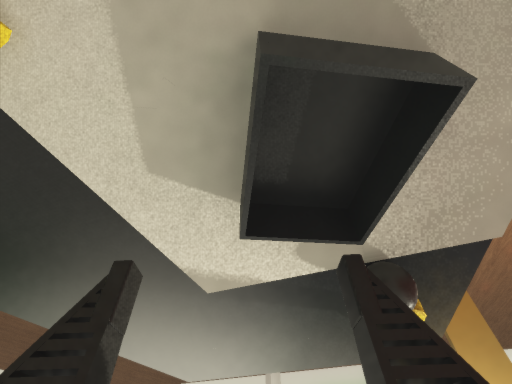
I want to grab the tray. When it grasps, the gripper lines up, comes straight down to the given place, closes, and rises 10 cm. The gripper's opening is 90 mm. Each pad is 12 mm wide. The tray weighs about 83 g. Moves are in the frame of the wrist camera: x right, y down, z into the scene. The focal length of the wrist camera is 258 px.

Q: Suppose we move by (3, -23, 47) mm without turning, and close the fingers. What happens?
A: The fingers miss it, and close on air.

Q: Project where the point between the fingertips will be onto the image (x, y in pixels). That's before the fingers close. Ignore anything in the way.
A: (248, 208)

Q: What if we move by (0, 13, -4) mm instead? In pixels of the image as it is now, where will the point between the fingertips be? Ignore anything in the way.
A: (238, 297)

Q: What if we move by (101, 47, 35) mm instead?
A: (415, 329)

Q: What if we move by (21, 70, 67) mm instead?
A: (275, 336)

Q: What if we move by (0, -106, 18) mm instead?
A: (241, 52)

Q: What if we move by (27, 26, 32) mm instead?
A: (289, 295)

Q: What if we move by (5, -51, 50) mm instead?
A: (252, 164)

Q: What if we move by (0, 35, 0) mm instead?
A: (239, 342)
